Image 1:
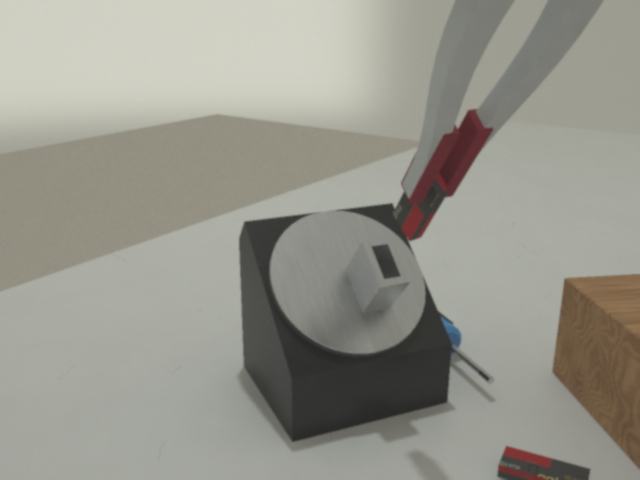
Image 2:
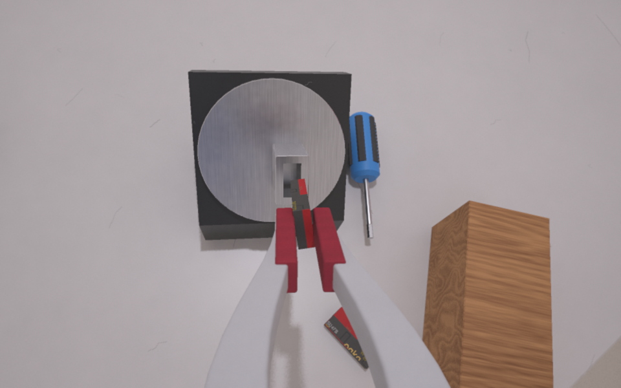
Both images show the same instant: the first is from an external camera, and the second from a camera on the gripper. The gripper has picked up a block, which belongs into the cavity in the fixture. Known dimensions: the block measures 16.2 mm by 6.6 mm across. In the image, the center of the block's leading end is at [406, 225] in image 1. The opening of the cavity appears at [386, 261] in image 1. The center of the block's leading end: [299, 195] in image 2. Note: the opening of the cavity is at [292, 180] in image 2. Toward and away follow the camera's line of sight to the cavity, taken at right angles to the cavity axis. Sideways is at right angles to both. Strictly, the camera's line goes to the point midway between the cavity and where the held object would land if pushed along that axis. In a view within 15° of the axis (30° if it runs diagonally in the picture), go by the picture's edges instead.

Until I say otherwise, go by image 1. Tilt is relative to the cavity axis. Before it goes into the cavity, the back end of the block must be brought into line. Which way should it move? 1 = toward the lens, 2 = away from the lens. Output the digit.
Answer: 2
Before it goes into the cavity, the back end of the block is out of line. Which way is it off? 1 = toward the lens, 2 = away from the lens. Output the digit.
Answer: 1
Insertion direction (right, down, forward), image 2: [-0.14, -0.34, 0.93]
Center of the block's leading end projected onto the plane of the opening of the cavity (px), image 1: [385, 257]
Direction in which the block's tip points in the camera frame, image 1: [-0.19, 0.52, 0.83]
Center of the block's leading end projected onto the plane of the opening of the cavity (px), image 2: [293, 176]
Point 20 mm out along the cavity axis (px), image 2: [296, 193]
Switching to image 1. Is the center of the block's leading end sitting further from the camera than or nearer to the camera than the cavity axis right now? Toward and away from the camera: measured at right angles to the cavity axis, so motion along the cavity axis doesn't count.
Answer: Further
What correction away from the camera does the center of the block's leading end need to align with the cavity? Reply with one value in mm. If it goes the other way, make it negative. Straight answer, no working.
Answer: -1.8
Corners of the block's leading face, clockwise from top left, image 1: [392, 213], [404, 209], [421, 237], [409, 241]
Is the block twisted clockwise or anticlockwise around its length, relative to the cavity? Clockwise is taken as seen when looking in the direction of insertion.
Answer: Anticlockwise
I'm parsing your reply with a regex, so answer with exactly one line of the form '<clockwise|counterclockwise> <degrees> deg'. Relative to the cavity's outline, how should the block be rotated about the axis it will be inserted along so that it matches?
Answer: clockwise 8 deg
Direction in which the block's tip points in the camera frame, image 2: [-0.07, -0.33, 0.94]
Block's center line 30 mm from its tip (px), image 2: [303, 221]
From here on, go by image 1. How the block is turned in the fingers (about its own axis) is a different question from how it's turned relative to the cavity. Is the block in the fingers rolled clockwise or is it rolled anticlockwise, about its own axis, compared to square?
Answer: Anticlockwise
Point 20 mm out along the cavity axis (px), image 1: [400, 240]
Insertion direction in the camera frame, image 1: [-0.26, 0.52, 0.81]
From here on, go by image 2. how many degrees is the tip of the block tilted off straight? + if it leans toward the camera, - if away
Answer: -2°
